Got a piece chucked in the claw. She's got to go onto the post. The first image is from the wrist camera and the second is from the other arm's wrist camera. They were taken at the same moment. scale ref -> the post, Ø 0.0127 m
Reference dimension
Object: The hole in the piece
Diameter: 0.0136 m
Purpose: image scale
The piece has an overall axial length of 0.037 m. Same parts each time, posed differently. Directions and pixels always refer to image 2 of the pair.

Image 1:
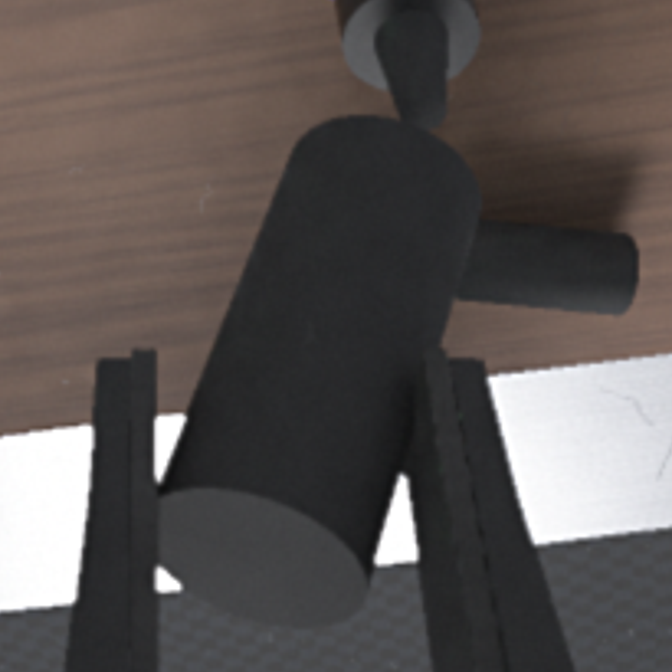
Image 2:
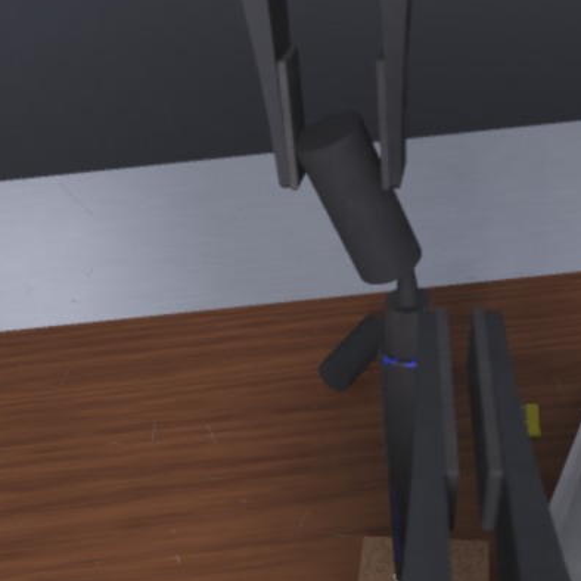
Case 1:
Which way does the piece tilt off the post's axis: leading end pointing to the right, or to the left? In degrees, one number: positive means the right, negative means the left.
+19

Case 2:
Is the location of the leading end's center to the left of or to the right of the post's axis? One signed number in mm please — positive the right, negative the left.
-4

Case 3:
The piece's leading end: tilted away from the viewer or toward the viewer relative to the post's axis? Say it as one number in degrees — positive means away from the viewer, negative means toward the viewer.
0

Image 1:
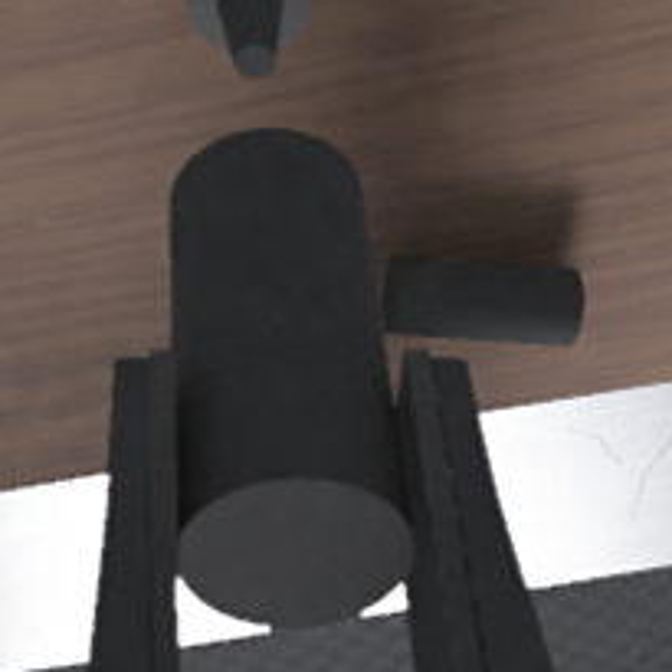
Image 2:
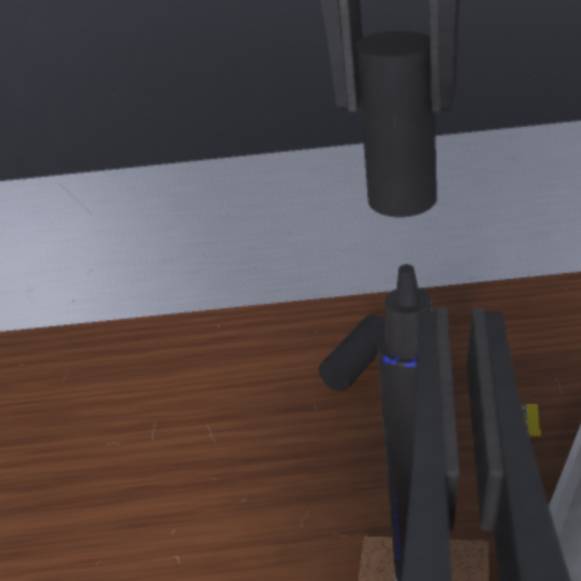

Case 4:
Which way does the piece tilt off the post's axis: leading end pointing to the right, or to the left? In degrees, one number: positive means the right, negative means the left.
0

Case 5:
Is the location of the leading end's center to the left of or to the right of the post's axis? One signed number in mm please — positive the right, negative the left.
0

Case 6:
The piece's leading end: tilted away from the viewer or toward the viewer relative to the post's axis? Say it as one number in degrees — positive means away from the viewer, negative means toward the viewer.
0
